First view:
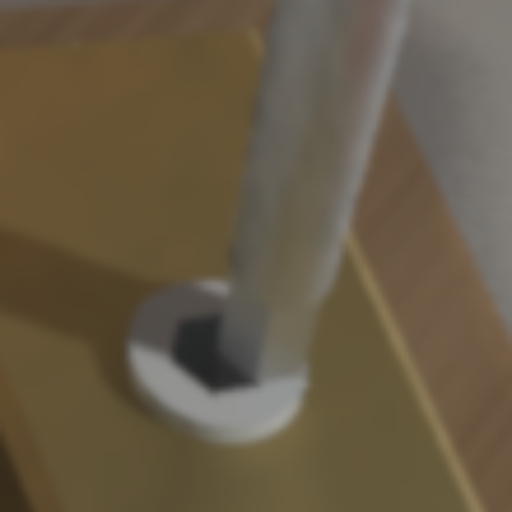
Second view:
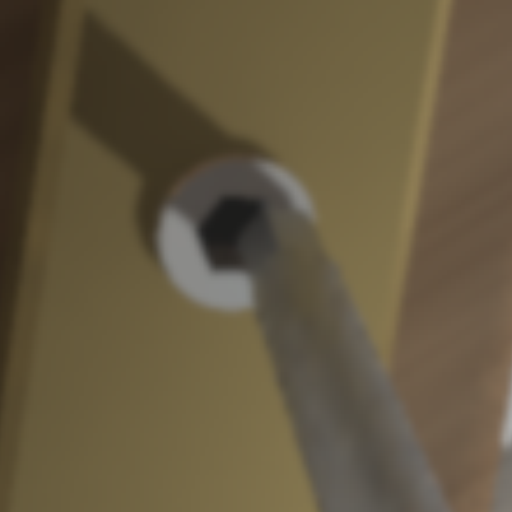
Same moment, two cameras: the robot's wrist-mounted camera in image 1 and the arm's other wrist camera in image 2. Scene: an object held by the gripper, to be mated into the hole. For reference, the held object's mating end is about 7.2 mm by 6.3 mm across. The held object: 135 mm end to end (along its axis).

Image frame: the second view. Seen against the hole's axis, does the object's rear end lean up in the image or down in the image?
down
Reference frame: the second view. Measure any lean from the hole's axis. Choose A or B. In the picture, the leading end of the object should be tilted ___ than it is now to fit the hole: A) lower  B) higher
A
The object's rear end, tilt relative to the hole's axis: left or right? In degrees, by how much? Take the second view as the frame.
left, 4°
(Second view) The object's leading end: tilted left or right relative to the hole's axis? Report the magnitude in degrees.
right, 4°
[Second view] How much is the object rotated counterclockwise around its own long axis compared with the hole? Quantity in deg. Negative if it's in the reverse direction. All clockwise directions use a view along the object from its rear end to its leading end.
-1
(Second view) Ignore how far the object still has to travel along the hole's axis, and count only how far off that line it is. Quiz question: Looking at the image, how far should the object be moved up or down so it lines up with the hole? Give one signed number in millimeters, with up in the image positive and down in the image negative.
+0.9 mm
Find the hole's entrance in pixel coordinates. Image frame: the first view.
(218, 353)
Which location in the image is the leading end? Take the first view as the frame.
(262, 345)
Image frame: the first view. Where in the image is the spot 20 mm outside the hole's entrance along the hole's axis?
(255, 143)
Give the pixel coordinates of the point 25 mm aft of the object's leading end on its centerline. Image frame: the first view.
(317, 109)
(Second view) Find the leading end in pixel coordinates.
(278, 242)
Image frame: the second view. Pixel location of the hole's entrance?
(239, 234)
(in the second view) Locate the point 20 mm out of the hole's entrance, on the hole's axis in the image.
(290, 308)
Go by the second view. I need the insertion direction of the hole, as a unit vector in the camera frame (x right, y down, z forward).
[-0.39, -0.14, 0.91]
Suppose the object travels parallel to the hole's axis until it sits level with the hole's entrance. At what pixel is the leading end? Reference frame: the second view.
(277, 240)
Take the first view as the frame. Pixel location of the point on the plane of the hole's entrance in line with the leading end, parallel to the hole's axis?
(261, 349)
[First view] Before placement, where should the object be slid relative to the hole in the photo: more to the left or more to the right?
It should be slid more to the left.
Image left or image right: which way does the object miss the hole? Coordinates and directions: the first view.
Image right
